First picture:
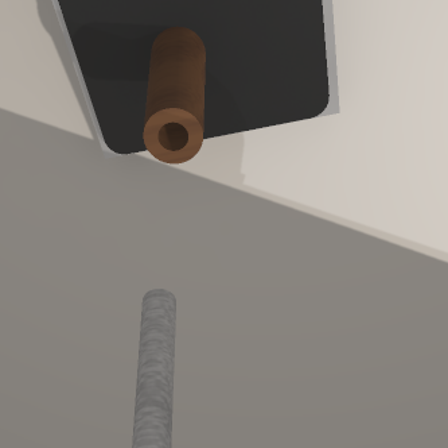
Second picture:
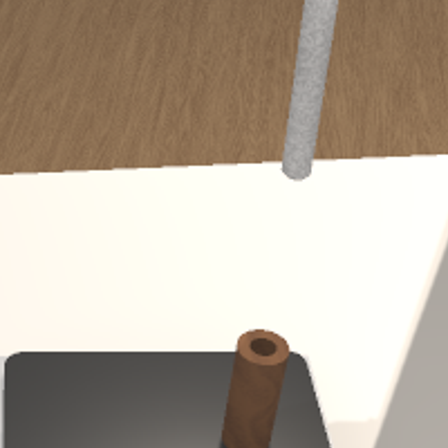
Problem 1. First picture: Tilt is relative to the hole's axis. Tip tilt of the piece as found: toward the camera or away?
As found, the tip is tilted 2° away from the camera.
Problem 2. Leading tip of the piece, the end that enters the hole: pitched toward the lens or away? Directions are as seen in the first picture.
Away
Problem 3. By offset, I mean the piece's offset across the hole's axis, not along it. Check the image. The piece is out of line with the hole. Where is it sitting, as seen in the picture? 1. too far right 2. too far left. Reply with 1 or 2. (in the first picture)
2
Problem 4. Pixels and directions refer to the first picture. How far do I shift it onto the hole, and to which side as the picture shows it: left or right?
1 mm to the right
